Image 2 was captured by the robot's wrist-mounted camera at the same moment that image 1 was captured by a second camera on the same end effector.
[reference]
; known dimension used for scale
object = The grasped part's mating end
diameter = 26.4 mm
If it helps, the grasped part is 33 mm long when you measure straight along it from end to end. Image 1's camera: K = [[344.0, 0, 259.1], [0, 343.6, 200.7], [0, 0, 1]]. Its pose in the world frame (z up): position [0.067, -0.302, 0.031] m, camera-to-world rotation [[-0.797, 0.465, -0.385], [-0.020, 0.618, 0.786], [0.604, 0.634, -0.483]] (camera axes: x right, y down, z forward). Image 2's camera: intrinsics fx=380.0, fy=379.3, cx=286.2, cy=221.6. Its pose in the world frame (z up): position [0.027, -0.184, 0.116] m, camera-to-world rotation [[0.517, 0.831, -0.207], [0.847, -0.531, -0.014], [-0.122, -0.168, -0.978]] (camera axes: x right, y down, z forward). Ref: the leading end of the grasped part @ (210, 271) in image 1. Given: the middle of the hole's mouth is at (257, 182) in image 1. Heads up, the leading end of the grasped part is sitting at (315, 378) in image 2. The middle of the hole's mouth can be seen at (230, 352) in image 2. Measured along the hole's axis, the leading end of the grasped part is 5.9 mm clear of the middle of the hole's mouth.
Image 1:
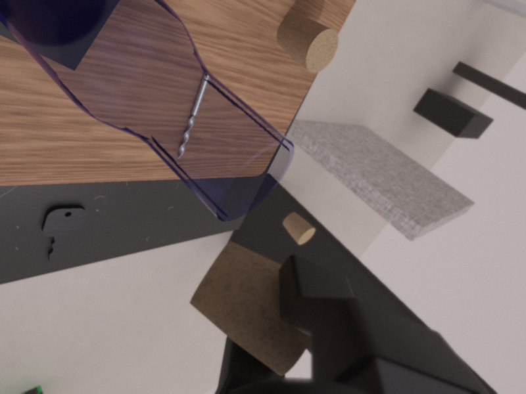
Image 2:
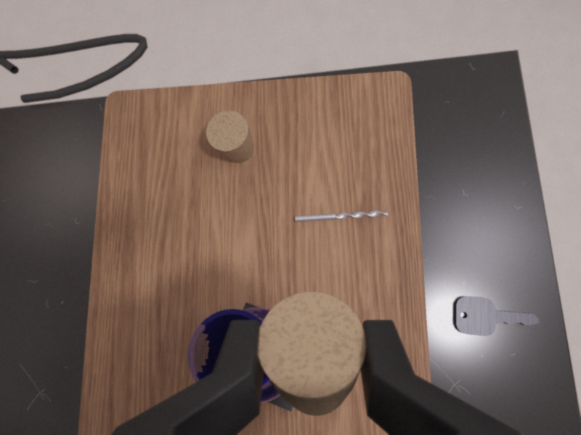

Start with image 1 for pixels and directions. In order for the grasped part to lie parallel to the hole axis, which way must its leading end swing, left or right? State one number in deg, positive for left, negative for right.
-14
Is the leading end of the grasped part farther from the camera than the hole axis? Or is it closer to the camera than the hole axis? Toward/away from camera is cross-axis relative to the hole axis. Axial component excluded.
Farther
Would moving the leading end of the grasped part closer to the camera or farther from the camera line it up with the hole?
Closer
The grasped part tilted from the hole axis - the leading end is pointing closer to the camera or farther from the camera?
Closer
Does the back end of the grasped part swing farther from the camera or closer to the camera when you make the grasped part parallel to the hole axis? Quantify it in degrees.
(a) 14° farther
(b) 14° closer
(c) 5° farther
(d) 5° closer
b
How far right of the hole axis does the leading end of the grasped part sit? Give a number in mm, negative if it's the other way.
-28.2
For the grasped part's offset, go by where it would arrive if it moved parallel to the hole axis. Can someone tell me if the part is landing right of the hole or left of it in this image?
It's landing left of it.
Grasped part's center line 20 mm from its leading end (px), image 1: (265, 307)
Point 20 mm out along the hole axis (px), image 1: (307, 230)
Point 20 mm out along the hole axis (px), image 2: (217, 351)
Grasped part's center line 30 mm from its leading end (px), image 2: (311, 344)
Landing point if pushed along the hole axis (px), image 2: (315, 377)
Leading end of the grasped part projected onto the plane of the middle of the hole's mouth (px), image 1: (198, 258)
